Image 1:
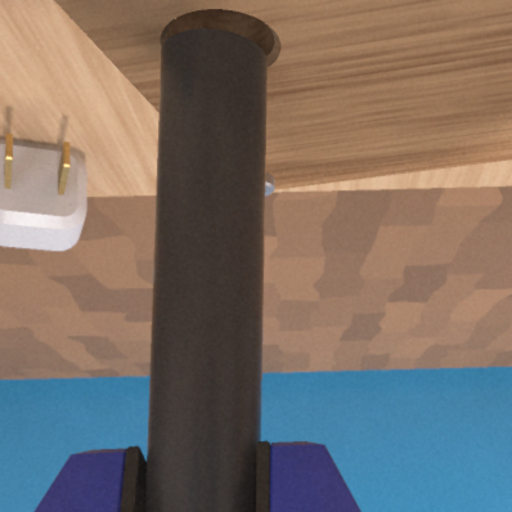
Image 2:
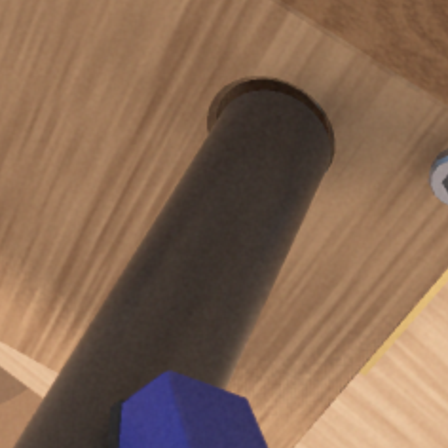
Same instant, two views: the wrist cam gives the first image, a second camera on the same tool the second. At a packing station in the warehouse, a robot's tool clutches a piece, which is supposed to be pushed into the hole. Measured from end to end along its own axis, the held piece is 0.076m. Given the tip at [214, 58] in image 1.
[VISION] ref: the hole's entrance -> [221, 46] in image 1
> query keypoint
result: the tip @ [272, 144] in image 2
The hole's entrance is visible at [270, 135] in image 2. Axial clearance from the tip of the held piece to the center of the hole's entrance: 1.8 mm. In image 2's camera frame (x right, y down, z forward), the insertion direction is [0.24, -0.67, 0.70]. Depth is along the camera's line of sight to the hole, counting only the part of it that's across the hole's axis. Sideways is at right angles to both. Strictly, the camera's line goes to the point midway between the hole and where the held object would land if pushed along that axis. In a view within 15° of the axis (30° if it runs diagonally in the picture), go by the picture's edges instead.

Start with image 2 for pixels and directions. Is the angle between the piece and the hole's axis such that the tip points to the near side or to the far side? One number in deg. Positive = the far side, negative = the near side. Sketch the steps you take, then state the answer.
If it were straight, the piece would be seen about 37° from end-on
It's seen about 34° from end-on
Its tail end leans 37 - 34 = 3° to the near side, so its tip points to the far side
Answer: +3
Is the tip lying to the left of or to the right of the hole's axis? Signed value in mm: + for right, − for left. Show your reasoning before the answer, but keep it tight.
Tip at [272, 144], hole at [270, 135]
Gap along the axis ≈ 1.8 mm
Pushed straight in, it lands at [277, 134]
Its miss has a component of 6.1 px right
Scale that way ≈ 9.7 px/mm
Offset = 6.1 / 9.7 = 0.6 mm
Answer: +0.6
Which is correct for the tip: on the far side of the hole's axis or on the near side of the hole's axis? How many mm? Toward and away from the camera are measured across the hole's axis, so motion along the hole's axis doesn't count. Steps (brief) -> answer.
Image 2: tip at [272, 144], hole at [270, 135]
Image 1: tip at [214, 58], hole at [221, 46]
Let g be the gap along the axis, d the offset away from image 2's camera, and s the offset to the right in image 2
s ≈ 0.6 mm
In image 2 it looks 0.6 mm out along the axis: 0.6 g + 0.8 d = 0.6
In image 1 it looks 1.4 mm out along the axis: 0.85 g - 0.22 d - 0.48 s = 1.4
Solving: g = 1.8 mm, d = -0.6 mm
Answer: 0.6 mm to the near side
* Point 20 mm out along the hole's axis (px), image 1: [224, 209]
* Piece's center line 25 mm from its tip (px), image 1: [209, 268]
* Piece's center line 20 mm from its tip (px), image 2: [213, 254]
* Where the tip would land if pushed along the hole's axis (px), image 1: [214, 44]
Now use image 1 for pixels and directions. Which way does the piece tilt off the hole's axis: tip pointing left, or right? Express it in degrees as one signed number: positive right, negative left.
+2
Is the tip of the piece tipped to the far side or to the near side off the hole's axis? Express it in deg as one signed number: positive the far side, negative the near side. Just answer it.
-2
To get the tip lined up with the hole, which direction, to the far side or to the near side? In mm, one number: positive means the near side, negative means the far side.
-0.3
